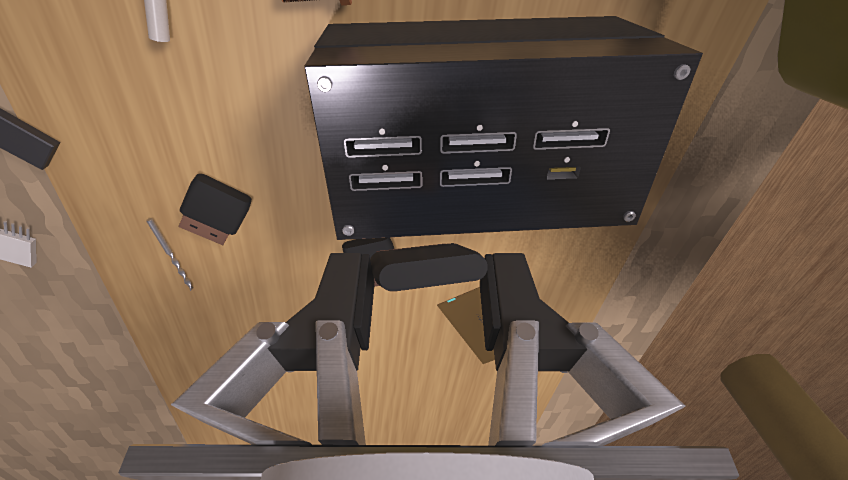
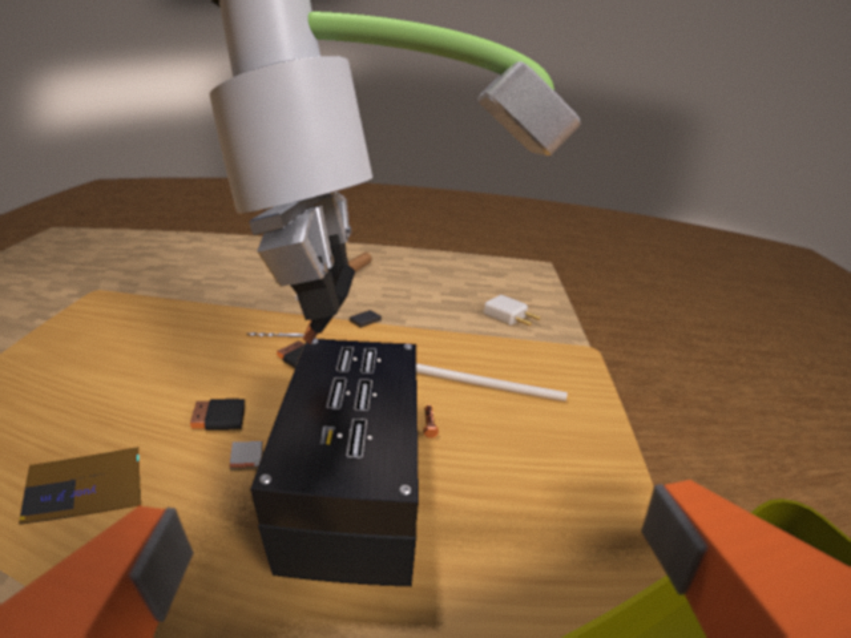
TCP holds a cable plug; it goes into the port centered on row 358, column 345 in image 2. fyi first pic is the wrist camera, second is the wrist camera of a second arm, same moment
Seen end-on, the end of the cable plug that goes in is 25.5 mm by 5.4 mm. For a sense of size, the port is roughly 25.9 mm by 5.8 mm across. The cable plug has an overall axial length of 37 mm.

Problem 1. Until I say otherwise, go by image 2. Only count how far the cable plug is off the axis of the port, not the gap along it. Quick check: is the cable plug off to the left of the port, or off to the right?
It's off to the left.

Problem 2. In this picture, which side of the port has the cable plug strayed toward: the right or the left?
It has strayed toward the left.

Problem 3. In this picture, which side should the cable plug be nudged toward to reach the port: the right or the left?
It should be nudged toward the right.

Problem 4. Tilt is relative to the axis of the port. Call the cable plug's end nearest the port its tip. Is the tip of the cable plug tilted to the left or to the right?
The tip is tilted to the left.

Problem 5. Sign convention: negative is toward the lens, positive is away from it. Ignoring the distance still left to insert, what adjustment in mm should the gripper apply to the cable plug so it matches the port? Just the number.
5.1

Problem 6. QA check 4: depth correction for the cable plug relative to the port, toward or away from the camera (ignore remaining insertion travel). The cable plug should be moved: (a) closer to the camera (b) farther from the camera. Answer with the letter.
b

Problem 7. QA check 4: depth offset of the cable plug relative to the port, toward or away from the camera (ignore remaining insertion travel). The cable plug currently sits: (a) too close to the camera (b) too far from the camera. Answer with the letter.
a

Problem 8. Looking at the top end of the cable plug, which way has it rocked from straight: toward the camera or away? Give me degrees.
Toward the camera, 16°

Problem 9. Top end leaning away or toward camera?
toward

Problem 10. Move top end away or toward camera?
away
